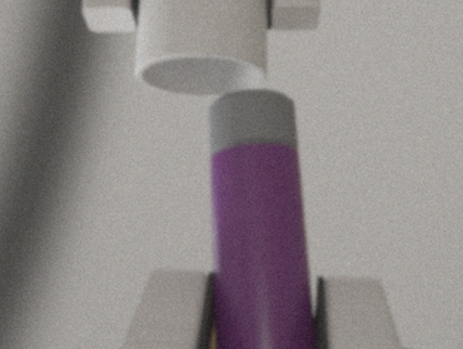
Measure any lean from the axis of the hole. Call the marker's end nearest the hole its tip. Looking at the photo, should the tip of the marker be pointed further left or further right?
It should be pointed further right.
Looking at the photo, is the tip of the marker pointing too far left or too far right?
It's pointing too far left.
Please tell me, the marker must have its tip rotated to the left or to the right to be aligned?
To the right.
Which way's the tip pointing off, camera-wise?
Away from the camera.
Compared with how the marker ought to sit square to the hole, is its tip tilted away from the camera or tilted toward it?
Away from the camera
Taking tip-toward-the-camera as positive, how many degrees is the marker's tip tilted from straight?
-4 degrees
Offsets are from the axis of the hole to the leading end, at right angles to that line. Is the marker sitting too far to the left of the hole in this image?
No
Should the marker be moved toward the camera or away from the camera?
away from the camera
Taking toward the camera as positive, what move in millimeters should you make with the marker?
-7.6 mm
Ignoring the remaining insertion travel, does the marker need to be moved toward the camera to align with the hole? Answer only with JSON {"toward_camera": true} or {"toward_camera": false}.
{"toward_camera": false}
